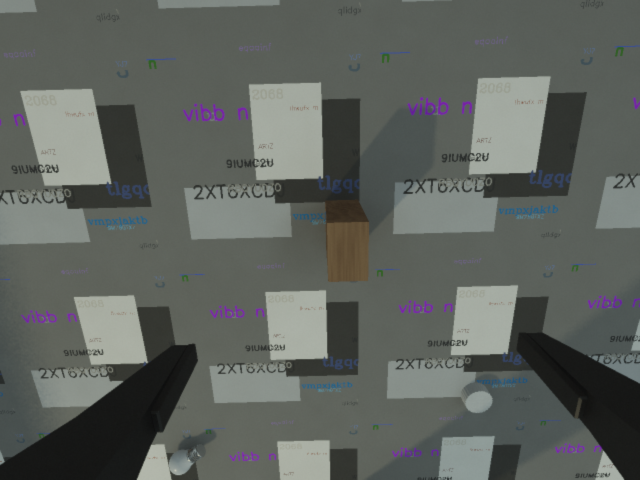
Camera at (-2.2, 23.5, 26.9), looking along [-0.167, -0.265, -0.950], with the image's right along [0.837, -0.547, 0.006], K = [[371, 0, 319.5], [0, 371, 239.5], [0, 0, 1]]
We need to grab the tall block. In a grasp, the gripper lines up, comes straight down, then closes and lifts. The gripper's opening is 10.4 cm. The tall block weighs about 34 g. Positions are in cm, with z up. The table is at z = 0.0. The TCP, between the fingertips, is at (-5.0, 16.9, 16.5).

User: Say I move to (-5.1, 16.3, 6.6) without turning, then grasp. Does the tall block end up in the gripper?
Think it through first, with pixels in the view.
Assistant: Open fingertips: (254, 258) and (432, 251)
Their height above the table: 6.6 cm
Way in: clear.
Between the pads: nothing. They close 0.4 cm short of it.
Answer: No

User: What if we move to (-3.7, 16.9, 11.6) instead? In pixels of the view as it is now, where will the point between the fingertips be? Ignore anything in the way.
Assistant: (370, 267)

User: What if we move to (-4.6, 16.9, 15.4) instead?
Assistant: (365, 321)

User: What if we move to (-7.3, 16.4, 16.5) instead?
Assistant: (308, 389)

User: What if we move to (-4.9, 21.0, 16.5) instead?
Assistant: (288, 244)

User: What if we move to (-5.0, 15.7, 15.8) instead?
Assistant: (372, 358)

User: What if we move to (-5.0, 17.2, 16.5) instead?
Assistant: (352, 340)

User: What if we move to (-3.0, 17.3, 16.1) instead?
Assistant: (402, 300)

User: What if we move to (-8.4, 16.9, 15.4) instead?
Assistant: (276, 371)
